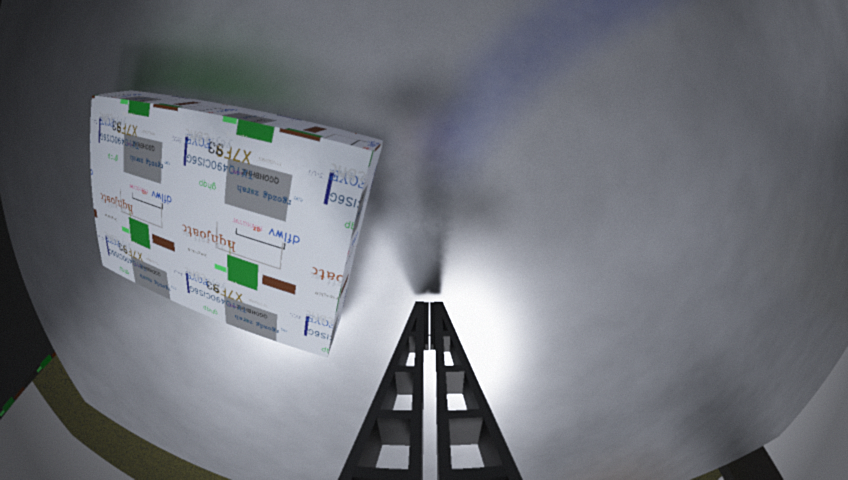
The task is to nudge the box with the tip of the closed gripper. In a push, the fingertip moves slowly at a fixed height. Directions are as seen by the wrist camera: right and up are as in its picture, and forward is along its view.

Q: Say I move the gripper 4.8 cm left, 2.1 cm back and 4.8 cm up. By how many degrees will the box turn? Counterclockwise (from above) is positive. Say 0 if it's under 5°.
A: 14

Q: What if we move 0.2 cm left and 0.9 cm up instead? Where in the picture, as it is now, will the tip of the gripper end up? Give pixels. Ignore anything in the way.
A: (425, 286)

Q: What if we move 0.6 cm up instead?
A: (429, 291)

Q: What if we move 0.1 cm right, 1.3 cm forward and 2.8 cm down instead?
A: (430, 353)

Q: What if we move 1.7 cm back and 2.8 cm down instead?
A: (429, 376)
